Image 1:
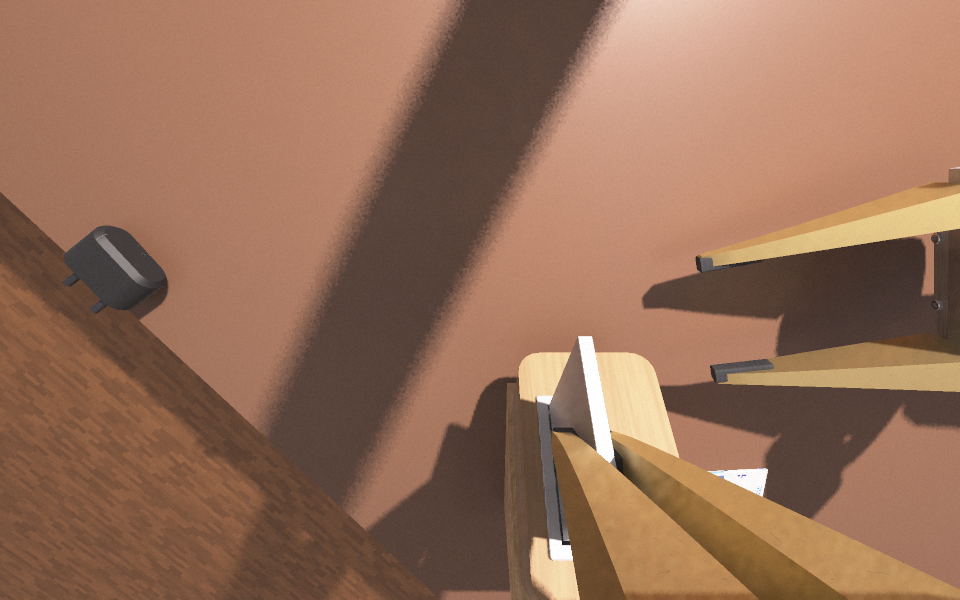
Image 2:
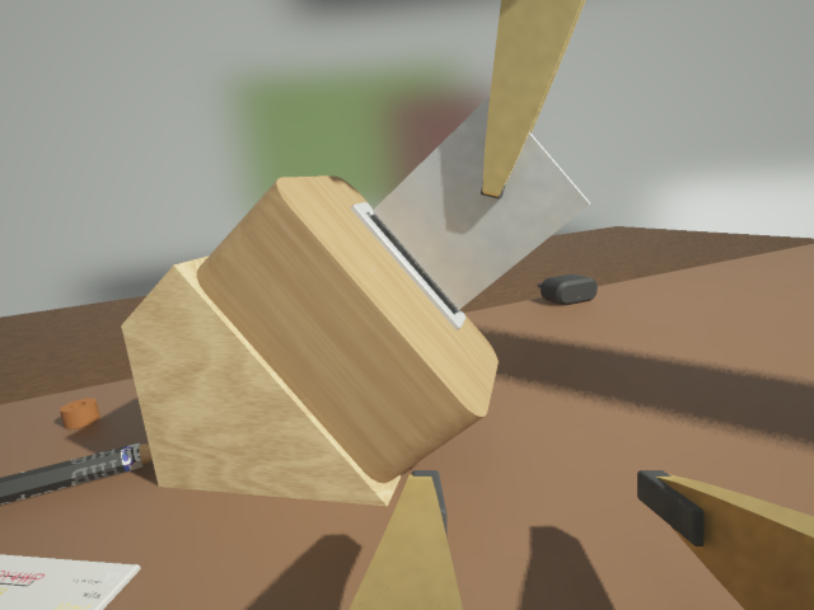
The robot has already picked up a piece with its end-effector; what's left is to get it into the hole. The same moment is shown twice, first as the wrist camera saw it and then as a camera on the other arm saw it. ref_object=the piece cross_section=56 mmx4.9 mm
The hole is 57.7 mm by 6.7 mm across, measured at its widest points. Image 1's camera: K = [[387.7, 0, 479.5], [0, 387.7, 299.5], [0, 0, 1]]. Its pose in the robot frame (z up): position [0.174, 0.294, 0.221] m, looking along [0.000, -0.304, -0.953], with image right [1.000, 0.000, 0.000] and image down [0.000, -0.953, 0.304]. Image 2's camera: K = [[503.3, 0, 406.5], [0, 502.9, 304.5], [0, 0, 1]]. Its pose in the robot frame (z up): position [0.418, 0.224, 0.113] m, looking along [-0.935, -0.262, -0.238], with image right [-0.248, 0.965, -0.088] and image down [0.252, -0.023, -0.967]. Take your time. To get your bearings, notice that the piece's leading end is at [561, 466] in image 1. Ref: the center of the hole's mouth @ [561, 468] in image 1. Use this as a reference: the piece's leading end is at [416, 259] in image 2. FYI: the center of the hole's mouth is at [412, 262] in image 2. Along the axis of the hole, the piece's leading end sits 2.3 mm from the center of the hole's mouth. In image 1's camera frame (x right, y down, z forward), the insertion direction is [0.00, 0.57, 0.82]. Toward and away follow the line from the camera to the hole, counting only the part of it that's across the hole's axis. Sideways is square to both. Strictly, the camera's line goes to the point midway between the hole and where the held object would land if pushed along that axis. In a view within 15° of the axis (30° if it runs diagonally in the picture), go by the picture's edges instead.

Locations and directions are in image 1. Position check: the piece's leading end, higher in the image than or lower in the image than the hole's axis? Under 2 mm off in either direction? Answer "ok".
ok

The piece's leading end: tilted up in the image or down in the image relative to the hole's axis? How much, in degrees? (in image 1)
0°

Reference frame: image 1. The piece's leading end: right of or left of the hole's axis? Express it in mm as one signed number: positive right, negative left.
-1

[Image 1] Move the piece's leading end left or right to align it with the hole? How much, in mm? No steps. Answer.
right, 1 mm

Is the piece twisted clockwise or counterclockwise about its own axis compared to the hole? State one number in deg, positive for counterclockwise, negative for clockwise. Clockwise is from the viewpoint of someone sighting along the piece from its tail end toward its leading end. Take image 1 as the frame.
0
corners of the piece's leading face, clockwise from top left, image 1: [549, 404], [559, 404], [575, 540], [563, 540]
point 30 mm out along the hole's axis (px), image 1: [575, 451]
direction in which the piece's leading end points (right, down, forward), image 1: [0.00, 0.57, 0.82]
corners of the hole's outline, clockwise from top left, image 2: [365, 212], [370, 211], [457, 311], [454, 315]
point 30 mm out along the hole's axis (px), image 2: [464, 216]
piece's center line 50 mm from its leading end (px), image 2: [507, 178]
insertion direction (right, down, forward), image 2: [-0.71, 0.61, 0.35]
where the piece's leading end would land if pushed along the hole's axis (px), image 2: [413, 263]
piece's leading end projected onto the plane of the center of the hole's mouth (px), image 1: [560, 467]
